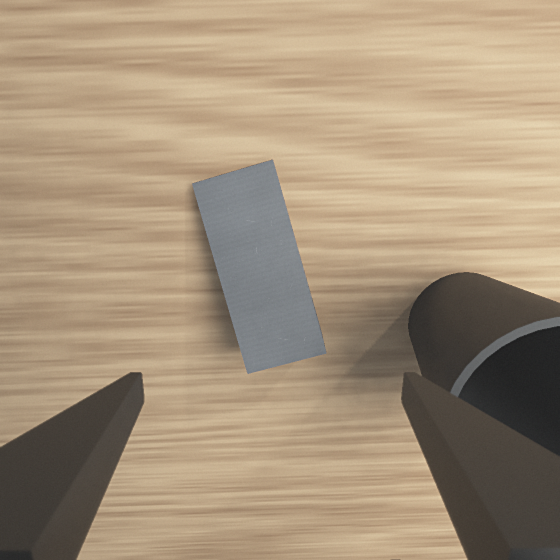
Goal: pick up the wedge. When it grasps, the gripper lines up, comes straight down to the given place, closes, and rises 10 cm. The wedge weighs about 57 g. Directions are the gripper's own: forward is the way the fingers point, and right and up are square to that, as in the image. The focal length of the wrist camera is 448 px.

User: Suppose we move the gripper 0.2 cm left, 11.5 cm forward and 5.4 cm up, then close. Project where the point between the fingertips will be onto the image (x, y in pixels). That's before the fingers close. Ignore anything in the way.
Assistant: (269, 159)

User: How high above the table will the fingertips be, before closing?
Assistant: 0.7 cm

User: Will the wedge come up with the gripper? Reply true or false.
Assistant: false

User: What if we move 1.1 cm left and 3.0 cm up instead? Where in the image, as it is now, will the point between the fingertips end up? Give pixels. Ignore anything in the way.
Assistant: (231, 282)

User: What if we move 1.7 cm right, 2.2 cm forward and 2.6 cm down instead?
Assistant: (322, 417)

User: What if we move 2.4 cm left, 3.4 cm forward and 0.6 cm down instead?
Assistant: (205, 349)

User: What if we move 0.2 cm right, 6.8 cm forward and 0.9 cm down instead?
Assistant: (278, 317)
